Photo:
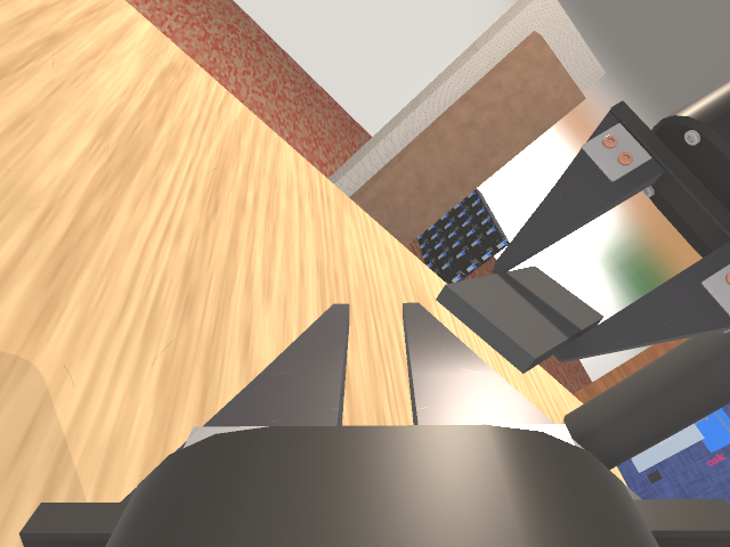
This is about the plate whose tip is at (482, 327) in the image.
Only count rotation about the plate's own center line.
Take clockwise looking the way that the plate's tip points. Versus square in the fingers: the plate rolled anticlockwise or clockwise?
Clockwise
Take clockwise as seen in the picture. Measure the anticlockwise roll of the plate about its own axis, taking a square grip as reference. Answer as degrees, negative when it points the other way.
16
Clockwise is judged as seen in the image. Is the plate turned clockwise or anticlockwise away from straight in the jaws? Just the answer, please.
Anticlockwise
